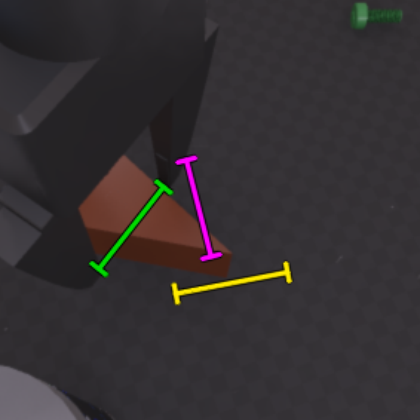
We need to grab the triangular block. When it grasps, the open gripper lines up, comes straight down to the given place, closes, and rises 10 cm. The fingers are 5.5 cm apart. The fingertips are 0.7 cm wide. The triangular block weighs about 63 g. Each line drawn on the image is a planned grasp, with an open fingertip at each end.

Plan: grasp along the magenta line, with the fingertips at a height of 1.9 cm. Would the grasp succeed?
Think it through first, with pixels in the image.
Open fingertips: (186, 160) and (211, 256)
Way in: a finger hits the triangular block at (206, 244).
Answer: No
